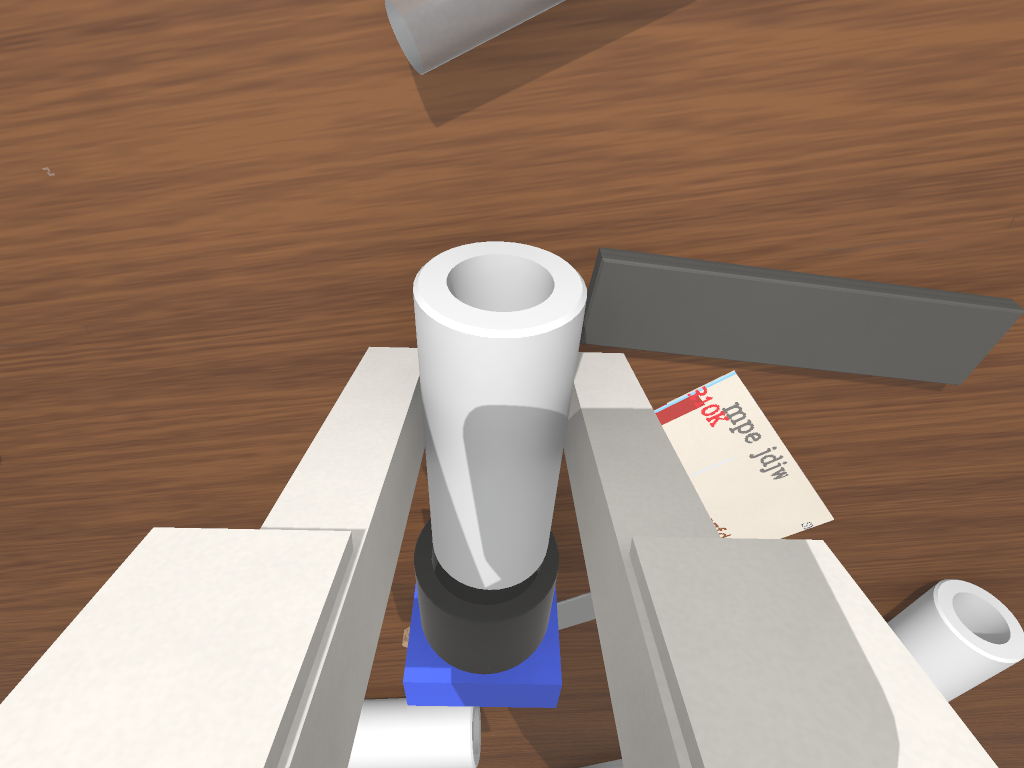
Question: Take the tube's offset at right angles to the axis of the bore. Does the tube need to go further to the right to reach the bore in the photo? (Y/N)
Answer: N

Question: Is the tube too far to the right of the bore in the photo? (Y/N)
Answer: Y

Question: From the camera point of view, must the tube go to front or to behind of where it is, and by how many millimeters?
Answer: To behind, 2.5 mm
